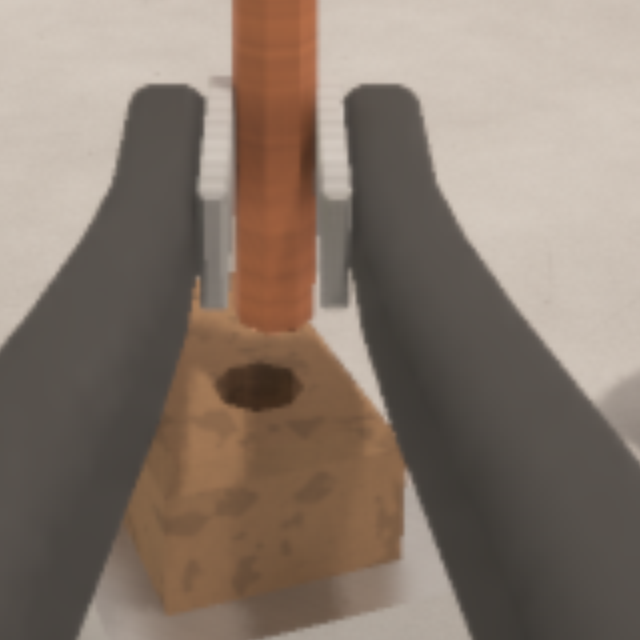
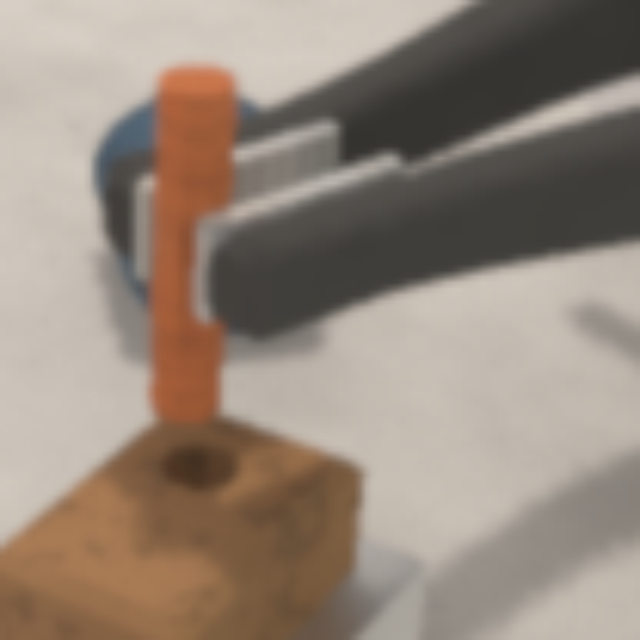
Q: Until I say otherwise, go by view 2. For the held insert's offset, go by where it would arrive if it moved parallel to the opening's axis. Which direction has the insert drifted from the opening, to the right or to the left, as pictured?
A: It has drifted to the left.
